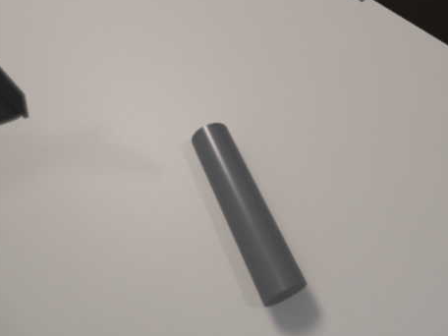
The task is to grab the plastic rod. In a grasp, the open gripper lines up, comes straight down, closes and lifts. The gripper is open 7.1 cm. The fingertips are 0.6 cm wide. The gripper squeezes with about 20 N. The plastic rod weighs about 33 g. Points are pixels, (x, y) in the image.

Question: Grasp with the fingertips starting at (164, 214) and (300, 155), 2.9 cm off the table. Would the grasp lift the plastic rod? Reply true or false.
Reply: false
